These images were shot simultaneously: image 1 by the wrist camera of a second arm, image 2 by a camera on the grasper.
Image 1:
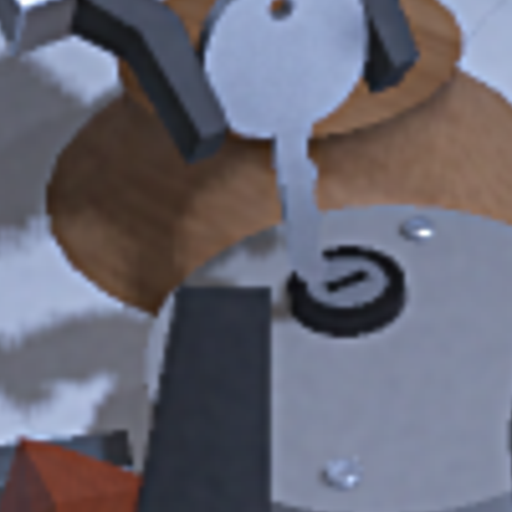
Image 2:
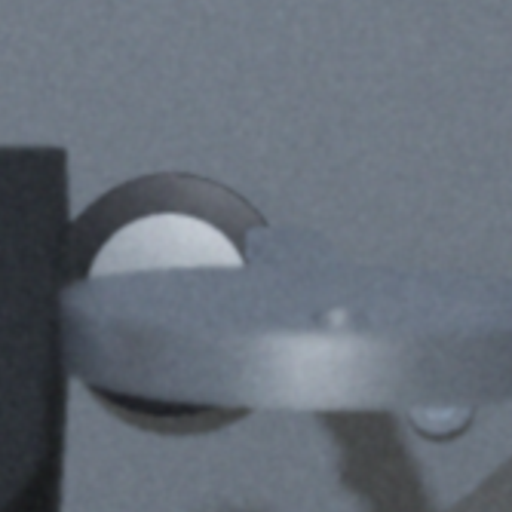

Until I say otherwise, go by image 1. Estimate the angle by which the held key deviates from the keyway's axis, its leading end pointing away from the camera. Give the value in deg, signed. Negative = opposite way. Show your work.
Leading end at [315, 278]
30 mm back along its center line: [293, 120]
If it were straight, that would be at [304, 119]
The difference has a component of 0.3 px toward the camera
At about 3.62 px/mm, that's 0.3 / 3.62 = 0.1 mm
Its rear end leans asin(0.1 / 30) = 0° that way
=> 0

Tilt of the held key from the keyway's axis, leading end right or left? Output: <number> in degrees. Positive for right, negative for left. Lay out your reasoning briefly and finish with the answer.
Leading end at [315, 278]
30 mm back along its center line: [293, 120]
If it were straight, that would be at [304, 119]
The difference has a component of 11.6 px left
At about 6.73 px/mm, that's 11.6 / 6.73 = 1.7 mm
Its rear end leans asin(1.7 / 30) = 3° that way, so its leading end points right
=> 3

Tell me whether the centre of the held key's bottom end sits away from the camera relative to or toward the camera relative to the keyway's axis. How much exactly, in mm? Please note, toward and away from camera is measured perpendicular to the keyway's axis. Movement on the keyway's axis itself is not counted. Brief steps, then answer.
Leading end at [315, 278], keyway at [346, 281]
Gap along the axis ≈ 7.4 mm
Pushed straight in, it lands at [317, 315]
Its miss has a component of 31.4 px toward the camera
Scale that way ≈ 3.81 px/mm
Offset = 31.4 / 3.81 = 8.2 mm
=> toward, 8.2 mm
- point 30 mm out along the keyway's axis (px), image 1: [338, 129]
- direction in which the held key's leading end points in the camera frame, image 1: [0.09, 0.79, 0.61]
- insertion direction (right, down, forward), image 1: [0.04, 0.80, 0.60]
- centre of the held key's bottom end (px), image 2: [270, 240]
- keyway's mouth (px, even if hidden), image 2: [168, 296]
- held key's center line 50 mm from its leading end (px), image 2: [336, 351]
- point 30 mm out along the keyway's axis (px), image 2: [141, 350]
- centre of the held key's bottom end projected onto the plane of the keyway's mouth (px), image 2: [270, 233]
